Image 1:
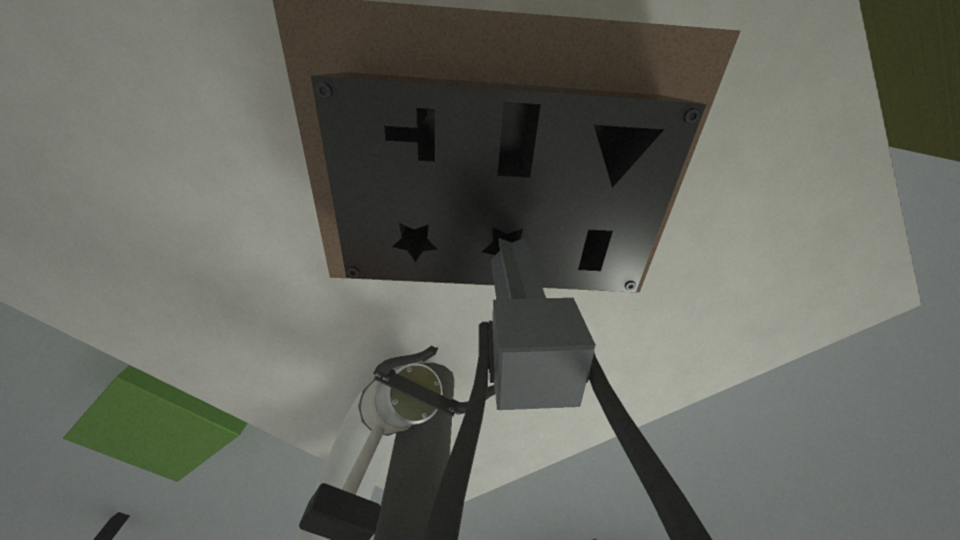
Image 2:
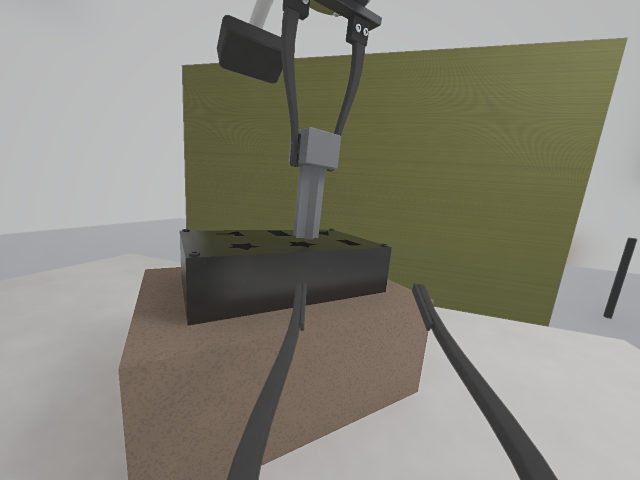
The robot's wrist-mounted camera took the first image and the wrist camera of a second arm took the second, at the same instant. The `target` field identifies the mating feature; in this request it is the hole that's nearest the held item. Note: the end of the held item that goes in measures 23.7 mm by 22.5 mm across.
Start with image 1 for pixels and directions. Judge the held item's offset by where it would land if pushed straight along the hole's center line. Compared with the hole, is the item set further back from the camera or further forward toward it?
Further back

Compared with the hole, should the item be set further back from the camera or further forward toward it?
Further forward

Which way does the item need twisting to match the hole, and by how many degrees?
Clockwise, 4°

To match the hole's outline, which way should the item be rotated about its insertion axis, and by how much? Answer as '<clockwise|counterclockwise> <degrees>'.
clockwise 4

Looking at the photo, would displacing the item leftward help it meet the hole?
Yes

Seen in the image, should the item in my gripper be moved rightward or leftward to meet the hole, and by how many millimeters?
Leftward, 2.5 mm

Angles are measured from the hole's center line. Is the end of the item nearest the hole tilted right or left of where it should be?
left
